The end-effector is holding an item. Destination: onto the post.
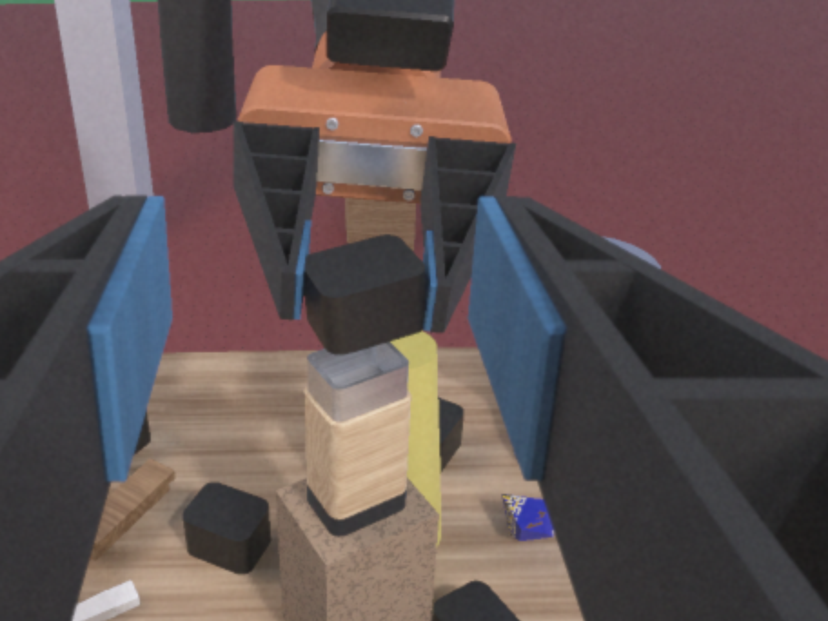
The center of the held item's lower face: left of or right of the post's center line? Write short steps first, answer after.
Leading end at [365, 321], post at [357, 359]
Gap along the axis ≈ 16.8 mm
Pushed straight on, it lands at [365, 362]
Its miss has a component of 7.3 px right
Scale that way ≈ 2.99 px/mm
Offset = 7.3 / 2.99 = 2.4 mm
Answer: right
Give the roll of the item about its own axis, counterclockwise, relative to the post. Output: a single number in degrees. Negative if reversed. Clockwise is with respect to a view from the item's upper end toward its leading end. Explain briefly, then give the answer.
Across its leading end, its midline runs from [316, 335] to [414, 307]
Matched to the post, that would run from [319, 339] to [410, 303]
So it's rolled about 8° clockwise
Answer: -8
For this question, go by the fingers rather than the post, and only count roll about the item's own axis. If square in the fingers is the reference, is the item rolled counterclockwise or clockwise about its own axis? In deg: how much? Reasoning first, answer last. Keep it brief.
Across its leading end, its midline runs from [316, 335] to [414, 307]
Square in the fingers, that would run from [313, 322] to [419, 320]
So it's rolled about 24° counterclockwise
Answer: counterclockwise, 24°
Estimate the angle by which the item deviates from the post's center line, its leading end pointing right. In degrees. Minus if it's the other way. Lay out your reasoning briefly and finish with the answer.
Leading end at [365, 321]
20 mm back along its center line: [362, 269]
If it were straight, that would be at [366, 268]
The difference has a component of 4.2 px left
At about 3.21 px/mm, that's 4.2 / 3.21 = 1.3 mm
Its upper end leans asin(1.3 / 20) = 4° that way, so its leading end points right
Answer: 4
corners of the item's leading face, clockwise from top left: [302, 313], [397, 286], [432, 329], [331, 360]
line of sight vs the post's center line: 52°
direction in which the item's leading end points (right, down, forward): [0.08, 0.85, 0.53]
